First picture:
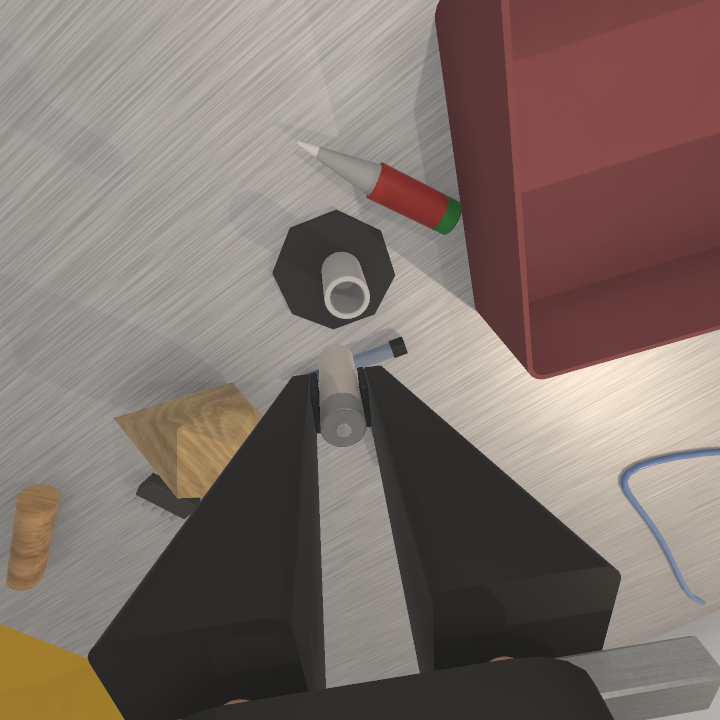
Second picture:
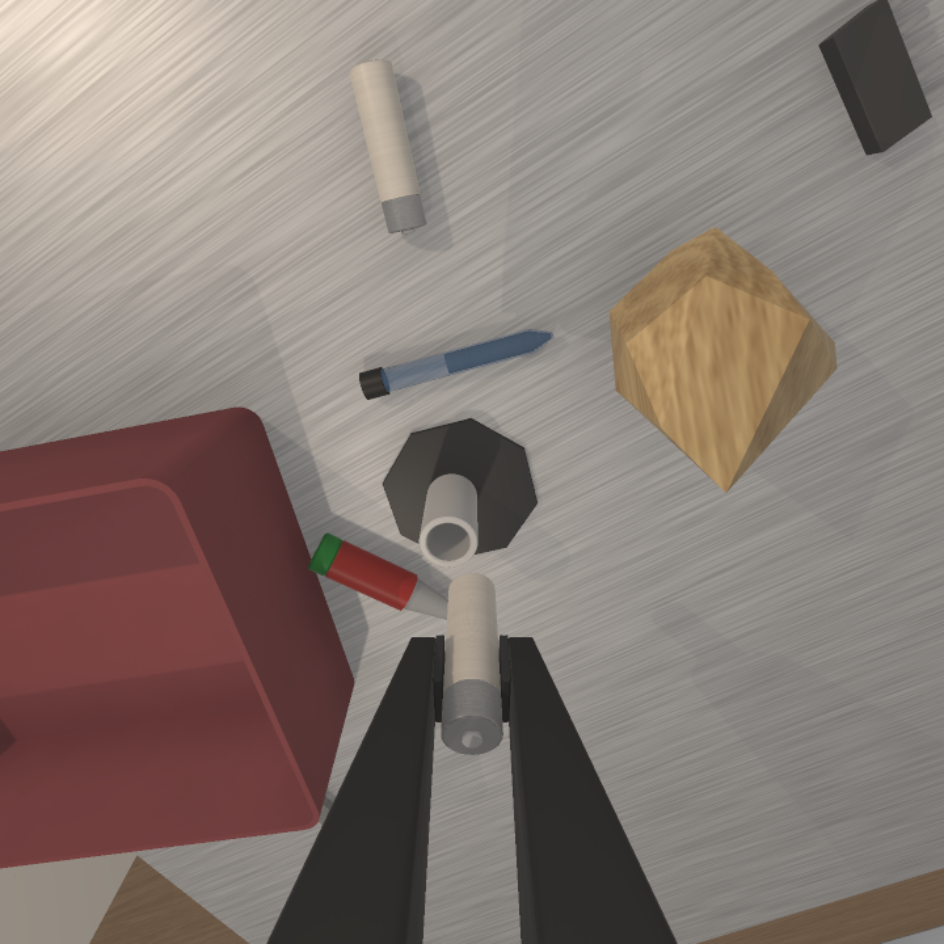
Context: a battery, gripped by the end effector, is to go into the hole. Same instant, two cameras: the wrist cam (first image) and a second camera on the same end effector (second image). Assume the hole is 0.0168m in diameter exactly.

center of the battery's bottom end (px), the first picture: (335, 359)
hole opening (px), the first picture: (347, 298)
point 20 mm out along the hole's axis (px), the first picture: (351, 315)
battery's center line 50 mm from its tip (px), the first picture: (343, 428)
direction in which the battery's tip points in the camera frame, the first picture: [-0.10, -0.43, 0.90]
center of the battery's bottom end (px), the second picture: (472, 590)
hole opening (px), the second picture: (448, 543)
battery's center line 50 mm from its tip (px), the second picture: (472, 736)
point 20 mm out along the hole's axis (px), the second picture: (446, 572)
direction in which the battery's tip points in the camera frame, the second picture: [0.00, -0.48, 0.88]
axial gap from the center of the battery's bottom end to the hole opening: 42.5 mm
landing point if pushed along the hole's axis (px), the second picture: (472, 523)
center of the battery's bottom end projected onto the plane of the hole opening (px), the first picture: (330, 316)
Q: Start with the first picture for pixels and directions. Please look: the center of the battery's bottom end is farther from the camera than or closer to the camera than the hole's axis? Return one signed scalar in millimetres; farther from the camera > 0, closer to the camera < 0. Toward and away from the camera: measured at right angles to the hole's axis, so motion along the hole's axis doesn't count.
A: 8.1
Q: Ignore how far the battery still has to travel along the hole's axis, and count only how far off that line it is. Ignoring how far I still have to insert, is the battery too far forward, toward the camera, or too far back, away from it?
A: It's too far back.
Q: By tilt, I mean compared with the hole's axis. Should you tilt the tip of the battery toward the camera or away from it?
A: toward
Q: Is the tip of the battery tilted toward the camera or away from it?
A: away
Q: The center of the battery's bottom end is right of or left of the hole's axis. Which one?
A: left
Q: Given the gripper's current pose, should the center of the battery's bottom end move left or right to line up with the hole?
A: right
